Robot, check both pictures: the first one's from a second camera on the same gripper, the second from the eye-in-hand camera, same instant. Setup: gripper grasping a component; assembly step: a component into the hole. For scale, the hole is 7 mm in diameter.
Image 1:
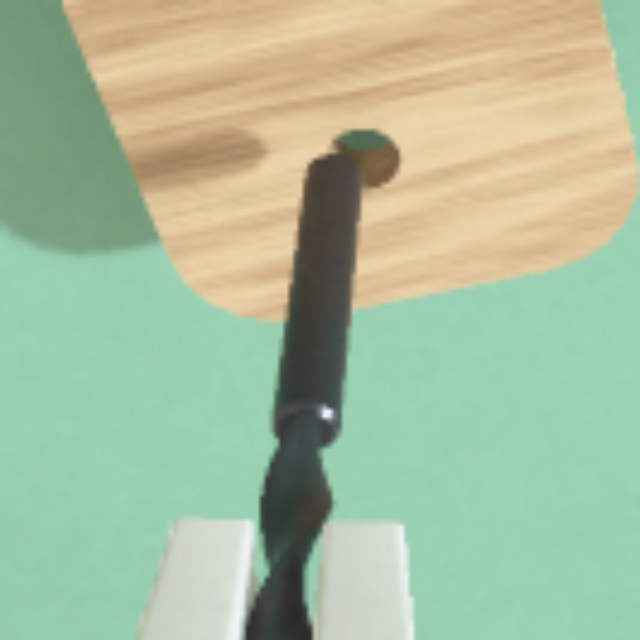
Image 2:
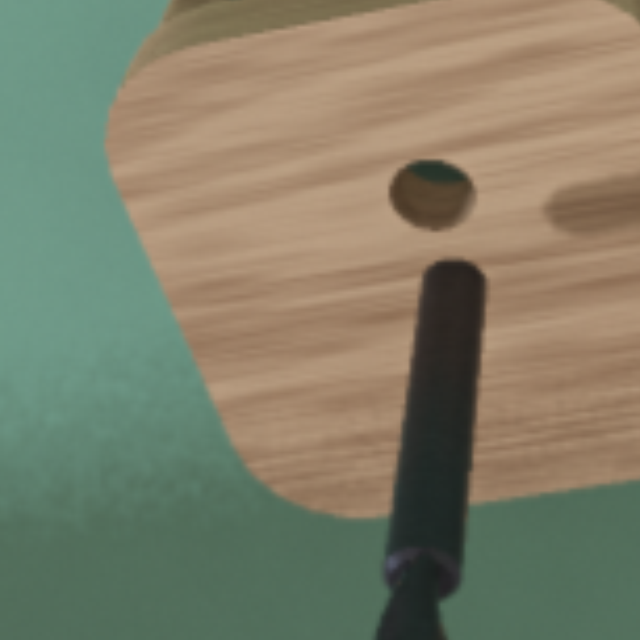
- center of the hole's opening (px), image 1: (363, 159)
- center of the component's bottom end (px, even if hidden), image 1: (334, 173)
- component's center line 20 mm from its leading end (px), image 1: (316, 330)
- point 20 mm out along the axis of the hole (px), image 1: (357, 303)
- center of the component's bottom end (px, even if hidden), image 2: (454, 280)
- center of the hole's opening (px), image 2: (432, 195)
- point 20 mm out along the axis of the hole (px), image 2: (401, 365)
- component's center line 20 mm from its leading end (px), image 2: (434, 462)
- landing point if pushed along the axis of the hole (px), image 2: (463, 228)
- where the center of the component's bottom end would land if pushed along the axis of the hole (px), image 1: (337, 131)
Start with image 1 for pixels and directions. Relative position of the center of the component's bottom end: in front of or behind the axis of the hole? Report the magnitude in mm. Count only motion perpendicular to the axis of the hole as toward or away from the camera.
3 mm in front
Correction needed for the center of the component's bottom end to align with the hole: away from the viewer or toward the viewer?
away
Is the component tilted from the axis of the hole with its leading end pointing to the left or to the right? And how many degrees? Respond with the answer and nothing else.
1.8 degrees right
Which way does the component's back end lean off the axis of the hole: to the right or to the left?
left
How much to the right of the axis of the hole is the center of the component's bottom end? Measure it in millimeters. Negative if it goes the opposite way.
-3
